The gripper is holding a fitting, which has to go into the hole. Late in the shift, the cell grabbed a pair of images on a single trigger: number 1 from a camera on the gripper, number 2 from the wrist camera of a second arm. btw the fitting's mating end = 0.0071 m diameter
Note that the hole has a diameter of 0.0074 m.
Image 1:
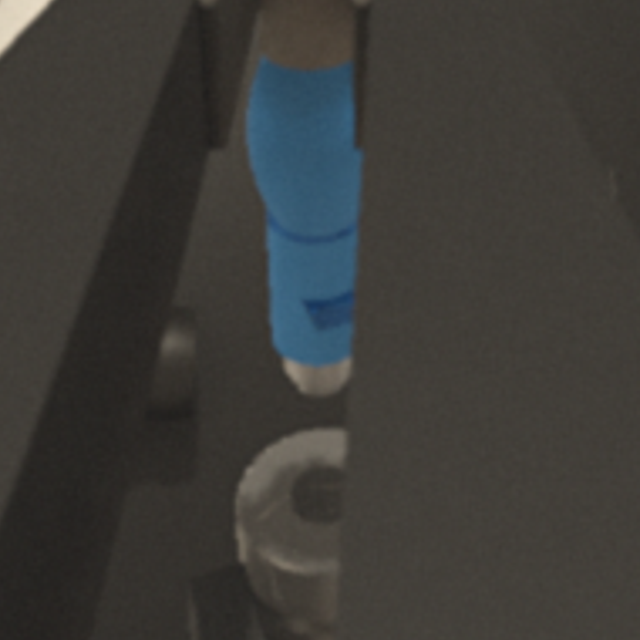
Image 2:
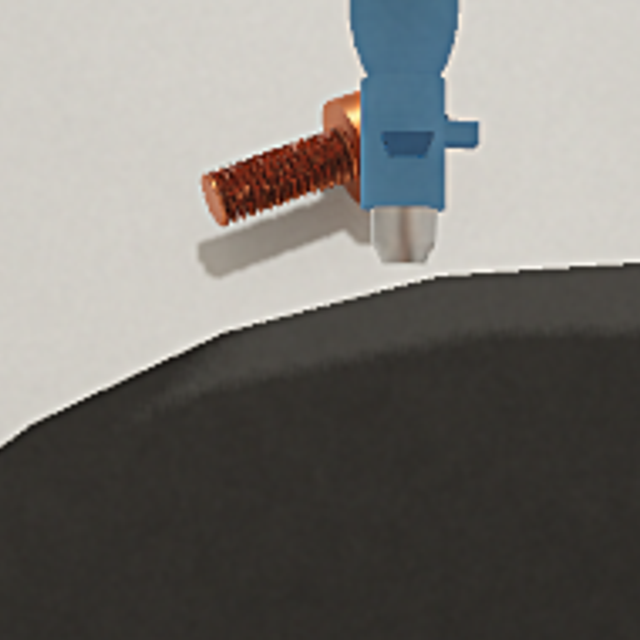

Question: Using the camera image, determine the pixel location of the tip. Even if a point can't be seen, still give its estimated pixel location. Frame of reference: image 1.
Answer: (320, 379)
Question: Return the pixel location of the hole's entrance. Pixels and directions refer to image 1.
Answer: (324, 494)
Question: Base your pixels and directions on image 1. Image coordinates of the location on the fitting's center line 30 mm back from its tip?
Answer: (314, 119)
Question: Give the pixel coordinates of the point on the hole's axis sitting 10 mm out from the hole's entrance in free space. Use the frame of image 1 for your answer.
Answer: (322, 420)
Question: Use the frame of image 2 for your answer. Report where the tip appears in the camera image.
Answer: (403, 264)
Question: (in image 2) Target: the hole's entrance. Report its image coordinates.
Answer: (403, 407)
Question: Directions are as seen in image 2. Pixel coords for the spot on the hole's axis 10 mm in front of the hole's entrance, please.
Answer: (403, 314)
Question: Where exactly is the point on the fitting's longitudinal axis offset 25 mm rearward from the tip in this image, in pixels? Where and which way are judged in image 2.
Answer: (403, 34)
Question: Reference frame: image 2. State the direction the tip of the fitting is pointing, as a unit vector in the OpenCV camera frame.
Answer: [0.00, 0.99, 0.15]
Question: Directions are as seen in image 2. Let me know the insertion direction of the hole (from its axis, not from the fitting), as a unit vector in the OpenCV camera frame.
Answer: [0.00, 0.99, 0.15]
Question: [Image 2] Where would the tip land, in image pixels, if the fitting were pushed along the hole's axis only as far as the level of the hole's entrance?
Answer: (403, 407)
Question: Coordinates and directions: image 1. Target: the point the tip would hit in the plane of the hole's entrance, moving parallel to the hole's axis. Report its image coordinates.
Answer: (324, 494)
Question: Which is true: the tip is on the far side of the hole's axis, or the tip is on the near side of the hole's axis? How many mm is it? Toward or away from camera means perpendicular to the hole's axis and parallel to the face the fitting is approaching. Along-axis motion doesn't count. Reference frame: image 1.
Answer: 0.0 mm
